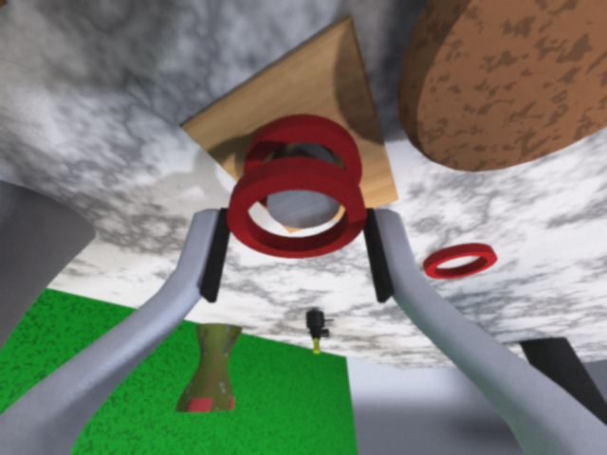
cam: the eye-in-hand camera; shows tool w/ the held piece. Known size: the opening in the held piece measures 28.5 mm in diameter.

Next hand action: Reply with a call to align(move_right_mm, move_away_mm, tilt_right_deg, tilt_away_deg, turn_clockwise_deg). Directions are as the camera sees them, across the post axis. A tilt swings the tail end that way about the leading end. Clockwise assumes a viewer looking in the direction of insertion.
align(2.1, -0.1, -1, 1, 0)
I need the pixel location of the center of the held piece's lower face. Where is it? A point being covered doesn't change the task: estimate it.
[296, 210]
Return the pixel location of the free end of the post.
[303, 207]
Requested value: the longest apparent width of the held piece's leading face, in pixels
132
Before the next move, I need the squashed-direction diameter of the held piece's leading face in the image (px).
87
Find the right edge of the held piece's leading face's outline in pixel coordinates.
[361, 208]
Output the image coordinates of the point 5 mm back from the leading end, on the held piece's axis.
[296, 223]
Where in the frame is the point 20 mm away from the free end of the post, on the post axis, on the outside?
[305, 270]
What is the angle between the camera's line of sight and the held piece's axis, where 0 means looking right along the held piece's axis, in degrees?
50
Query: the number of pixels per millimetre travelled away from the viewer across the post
2.2
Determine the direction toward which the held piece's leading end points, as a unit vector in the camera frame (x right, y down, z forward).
[-0.02, -0.81, 0.59]
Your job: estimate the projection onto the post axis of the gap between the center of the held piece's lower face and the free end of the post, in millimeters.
0.7
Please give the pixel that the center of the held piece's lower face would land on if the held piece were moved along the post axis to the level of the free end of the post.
[296, 208]
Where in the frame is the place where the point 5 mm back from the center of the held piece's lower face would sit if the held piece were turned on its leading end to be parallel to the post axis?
[296, 223]
